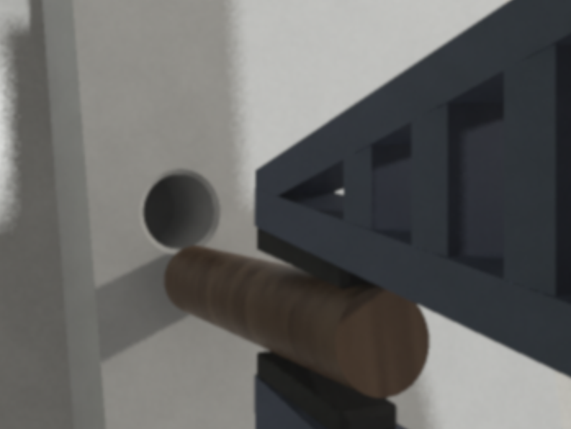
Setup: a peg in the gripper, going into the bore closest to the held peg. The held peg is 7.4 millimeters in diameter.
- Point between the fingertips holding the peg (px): (279, 297)
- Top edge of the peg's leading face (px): (201, 246)
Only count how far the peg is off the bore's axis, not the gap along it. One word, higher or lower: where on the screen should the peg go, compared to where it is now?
higher
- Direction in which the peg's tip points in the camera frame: [-0.30, 0.13, 0.95]
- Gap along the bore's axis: 1 mm
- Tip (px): (195, 279)
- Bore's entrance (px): (180, 211)
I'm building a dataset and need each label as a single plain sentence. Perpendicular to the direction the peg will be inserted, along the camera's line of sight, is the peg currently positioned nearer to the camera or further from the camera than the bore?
It is positioned further from the camera.
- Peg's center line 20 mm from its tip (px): (269, 303)
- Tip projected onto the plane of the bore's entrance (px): (191, 277)
